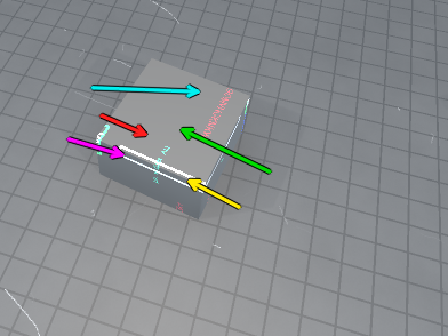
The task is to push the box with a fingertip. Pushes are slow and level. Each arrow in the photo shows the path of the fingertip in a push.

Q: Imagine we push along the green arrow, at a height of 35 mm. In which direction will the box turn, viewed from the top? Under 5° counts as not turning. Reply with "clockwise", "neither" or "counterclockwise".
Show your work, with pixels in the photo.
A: The push goes from [269, 171] to [182, 129].
In the photo, it goes mostly left.
The center of mass is at [174, 135]. Projected to the push's height, it's at [174, 126].
The push's line passes through the center of mass.
Pushing left, through the center of mass, slides it with almost no turn.
Answer: neither
